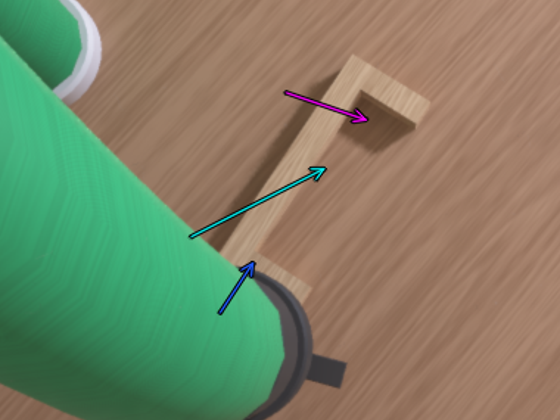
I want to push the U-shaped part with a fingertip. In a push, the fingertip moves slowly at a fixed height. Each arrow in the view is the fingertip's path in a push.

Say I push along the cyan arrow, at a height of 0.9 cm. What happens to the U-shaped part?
It slides, and turns counterclockwise by about 15° (seen from above).
